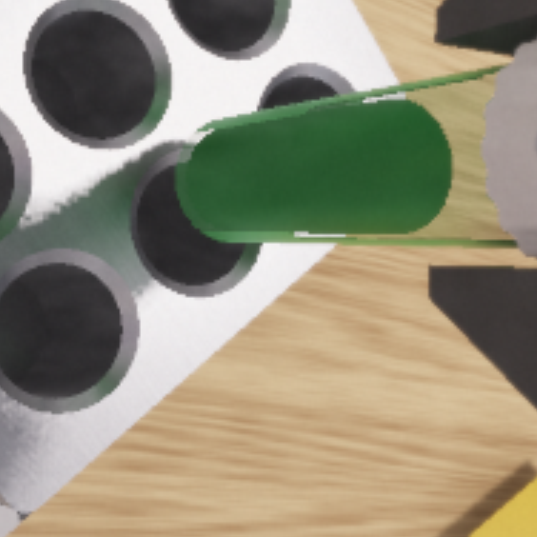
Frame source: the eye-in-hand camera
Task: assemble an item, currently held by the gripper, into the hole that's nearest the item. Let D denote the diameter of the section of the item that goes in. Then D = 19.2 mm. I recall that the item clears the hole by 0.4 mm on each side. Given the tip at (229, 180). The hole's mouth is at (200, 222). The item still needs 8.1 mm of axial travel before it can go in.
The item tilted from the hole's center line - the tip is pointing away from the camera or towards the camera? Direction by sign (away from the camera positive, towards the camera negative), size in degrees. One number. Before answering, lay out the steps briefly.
Tip at (229, 180)
50 mm back along its center line: (429, 163)
If it were straight, that would be at (439, 131)
The difference has a component of 14.6 px towards the camera
At about 6.57 px/mm, that's 14.6 / 6.57 = 2.2 mm
Its rear end leans asin(2.2 / 50) = 3° that way, so its tip points away from the camera
=> 3

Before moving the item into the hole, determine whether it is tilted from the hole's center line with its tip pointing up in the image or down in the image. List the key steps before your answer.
Tip at (229, 180)
50 mm back along its center line: (429, 163)
If it were straight, that would be at (439, 131)
The difference has a component of 29.5 px down in the image
At about 8.66 px/mm, that's 29.5 / 8.66 = 3.4 mm
Its rear end leans asin(3.4 / 50) = 4° that way, so its tip points up in the image
=> up

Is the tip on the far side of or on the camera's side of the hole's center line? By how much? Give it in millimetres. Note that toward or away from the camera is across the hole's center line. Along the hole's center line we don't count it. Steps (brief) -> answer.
Tip at (229, 180), hole at (200, 222)
Gap along the axis ≈ 8.1 mm
Pushed straight in, it lands at (205, 185)
Its miss has a component of 12.4 px away from the camera
Scale that way ≈ 5.55 px/mm
Offset = 12.4 / 5.55 = 2.2 mm
=> 2.2 mm to the far side
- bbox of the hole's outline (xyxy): [141, 160, 254, 285]
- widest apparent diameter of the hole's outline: 125 px
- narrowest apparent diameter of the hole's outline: 111 px
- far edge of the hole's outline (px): (252, 211)
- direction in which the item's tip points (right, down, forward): [-0.55, 0.00, 0.83]
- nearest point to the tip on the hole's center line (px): (224, 218)
